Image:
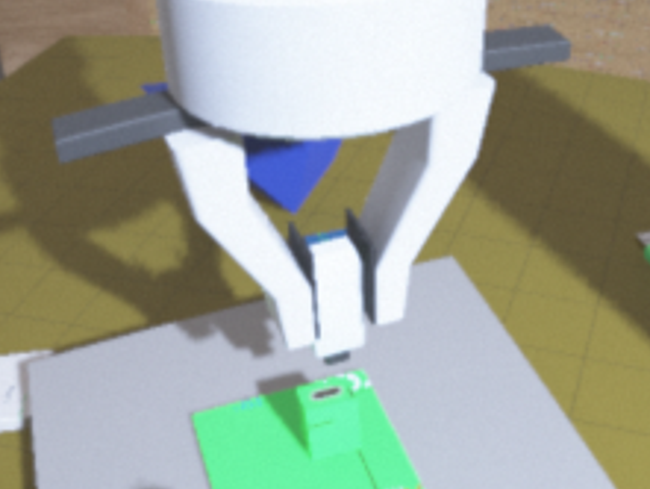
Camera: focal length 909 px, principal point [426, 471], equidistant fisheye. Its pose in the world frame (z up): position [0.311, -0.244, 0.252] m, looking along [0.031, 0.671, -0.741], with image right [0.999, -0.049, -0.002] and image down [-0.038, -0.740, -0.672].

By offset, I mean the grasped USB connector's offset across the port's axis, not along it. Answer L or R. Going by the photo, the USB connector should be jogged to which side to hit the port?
L

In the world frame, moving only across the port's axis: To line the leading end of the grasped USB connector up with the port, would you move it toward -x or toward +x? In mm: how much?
-x, 4.5 mm

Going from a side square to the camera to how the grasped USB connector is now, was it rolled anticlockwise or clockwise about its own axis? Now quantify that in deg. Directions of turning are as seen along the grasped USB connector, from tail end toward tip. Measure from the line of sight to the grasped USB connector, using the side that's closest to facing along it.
Unclear from this view: somewhere between 7 degrees anticlockwise and 46 degrees anticlockwise. I'd look again from closer, or from another side.

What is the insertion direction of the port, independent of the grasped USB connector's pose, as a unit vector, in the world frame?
[0.00, 0.00, -1.00]

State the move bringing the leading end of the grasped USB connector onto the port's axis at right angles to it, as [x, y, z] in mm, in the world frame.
[-4.5, 1.8, 0.0]

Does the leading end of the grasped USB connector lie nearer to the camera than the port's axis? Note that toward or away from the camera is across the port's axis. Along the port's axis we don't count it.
Yes

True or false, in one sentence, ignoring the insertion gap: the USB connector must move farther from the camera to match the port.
True, it must move farther from the camera.

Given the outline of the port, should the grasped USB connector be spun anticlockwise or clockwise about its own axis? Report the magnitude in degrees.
Unclear from this view: somewhere between 9 degrees clockwise and 30 degrees anticlockwise. I'd look again from closer, or from another side.

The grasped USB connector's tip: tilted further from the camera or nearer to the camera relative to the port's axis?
Further

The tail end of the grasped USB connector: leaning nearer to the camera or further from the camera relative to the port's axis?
Nearer
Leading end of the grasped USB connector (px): [337, 360]
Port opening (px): [326, 393]
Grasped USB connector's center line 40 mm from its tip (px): [331, 257]
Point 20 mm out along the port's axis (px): [321, 344]
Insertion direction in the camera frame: [0.00, 0.67, 0.74]
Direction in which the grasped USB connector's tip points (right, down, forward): [-0.03, 0.62, 0.78]
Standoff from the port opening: 14.8 mm
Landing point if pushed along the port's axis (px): [340, 396]
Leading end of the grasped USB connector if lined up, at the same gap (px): [322, 357]
